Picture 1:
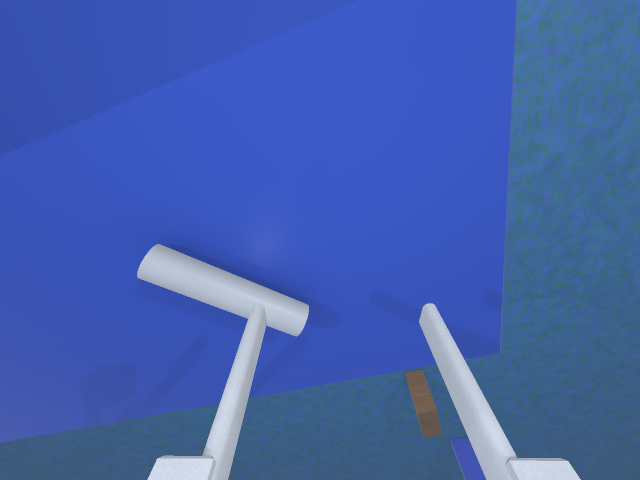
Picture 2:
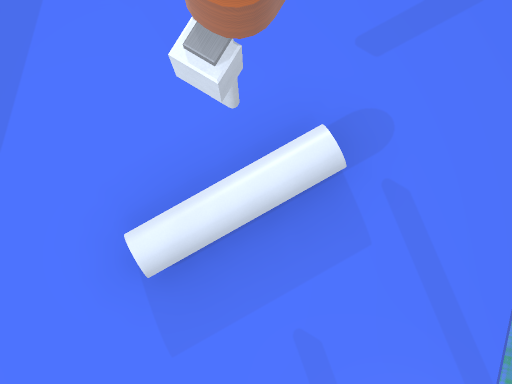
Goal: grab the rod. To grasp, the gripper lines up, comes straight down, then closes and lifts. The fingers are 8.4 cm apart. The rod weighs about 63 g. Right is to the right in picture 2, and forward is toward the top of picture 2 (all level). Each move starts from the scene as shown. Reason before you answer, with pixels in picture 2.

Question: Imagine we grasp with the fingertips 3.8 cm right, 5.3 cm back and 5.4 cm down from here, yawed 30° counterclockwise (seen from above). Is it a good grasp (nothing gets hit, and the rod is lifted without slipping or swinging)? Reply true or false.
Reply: Open fingertips: (339, 220) and (339, 70)
Their height above the table: 0.8 cm
Way in: clear.
The fingers overlap it by 1.9 cm from their tips.
They meet a corner or a slope.
That's too steep for friction to hold.
Answer: false

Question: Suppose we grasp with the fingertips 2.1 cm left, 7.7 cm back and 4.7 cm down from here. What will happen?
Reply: Open fingertips: (190, 252) and (270, 120)
Their height above the table: 1.6 cm
Way in: a finger hits the rod at (175, 247).
Answer: A finger hits the rod on the way in.
